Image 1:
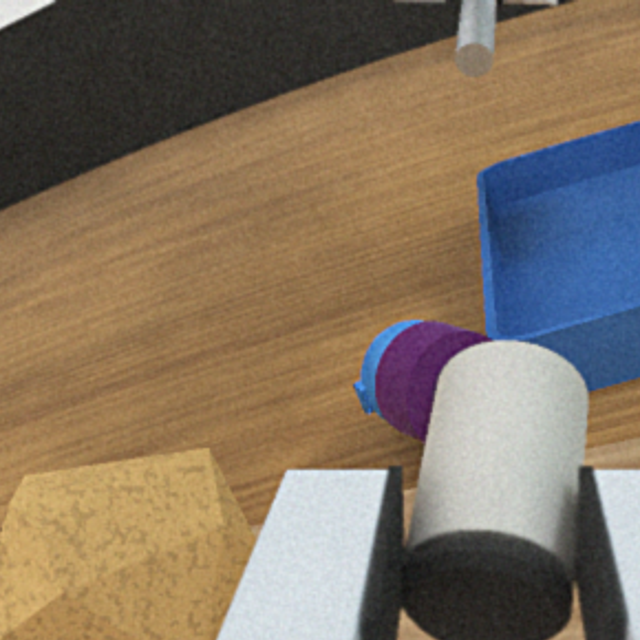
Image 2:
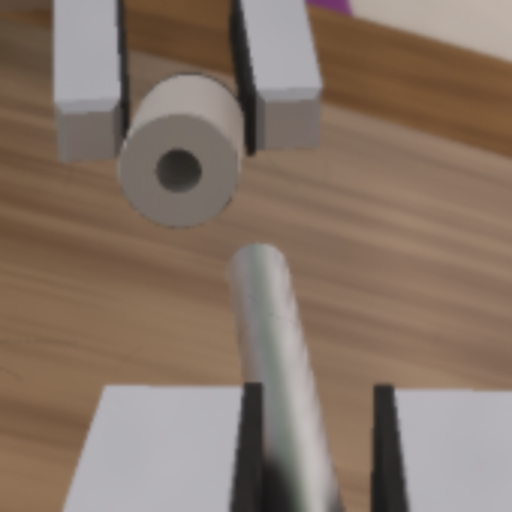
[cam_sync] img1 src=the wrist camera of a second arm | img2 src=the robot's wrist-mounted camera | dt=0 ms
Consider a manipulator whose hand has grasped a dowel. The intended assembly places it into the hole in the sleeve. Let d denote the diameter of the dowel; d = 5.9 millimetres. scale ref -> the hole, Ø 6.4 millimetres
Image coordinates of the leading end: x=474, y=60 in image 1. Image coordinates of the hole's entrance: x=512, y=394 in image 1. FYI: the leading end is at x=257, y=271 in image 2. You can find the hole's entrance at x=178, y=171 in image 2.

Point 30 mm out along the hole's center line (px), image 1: x=534, y=236
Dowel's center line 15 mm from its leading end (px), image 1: x=477, y=26
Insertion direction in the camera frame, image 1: [-0.11, 0.80, -0.59]
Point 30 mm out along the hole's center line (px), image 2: x=162, y=234
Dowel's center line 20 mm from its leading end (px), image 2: x=275, y=365
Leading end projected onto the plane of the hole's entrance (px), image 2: x=265, y=119
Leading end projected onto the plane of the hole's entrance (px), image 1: x=402, y=340

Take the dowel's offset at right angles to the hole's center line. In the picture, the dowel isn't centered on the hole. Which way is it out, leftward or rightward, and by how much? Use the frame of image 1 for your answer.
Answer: Leftward, 13.1 mm

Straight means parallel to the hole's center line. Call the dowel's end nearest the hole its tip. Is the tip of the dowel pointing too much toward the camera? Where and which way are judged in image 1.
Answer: Yes

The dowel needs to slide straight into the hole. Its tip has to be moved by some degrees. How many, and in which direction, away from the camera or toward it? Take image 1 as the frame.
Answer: 5.6 degrees, away from the camera.

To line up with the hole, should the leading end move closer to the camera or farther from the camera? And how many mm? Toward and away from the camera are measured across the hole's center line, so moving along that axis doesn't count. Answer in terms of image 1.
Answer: 5.1 mm farther
